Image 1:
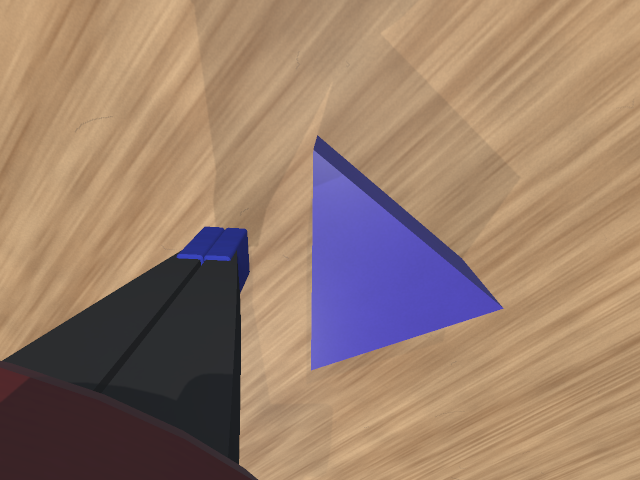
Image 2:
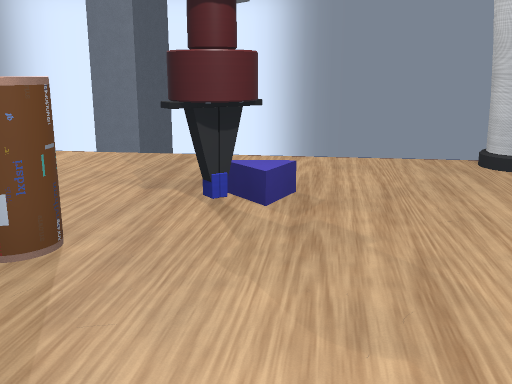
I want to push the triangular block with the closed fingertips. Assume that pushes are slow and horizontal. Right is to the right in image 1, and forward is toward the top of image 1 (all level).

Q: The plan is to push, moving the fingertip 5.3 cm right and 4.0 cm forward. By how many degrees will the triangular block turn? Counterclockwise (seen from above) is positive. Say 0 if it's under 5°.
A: -36

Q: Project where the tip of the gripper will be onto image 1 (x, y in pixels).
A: (366, 147)

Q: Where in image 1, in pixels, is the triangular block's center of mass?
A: (370, 262)

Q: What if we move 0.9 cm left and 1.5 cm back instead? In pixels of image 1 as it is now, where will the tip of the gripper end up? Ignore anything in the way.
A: (210, 282)

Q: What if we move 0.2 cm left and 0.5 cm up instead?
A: (217, 256)

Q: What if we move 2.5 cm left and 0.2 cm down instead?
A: (167, 247)
